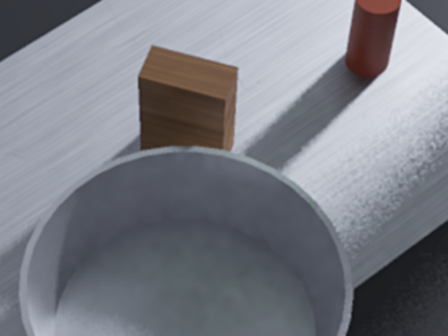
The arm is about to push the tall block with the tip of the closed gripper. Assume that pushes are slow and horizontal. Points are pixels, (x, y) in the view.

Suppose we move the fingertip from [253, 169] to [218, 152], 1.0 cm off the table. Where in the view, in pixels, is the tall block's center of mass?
[187, 111]

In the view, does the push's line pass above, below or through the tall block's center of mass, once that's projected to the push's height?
Through it

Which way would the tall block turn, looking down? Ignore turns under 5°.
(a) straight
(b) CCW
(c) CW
a
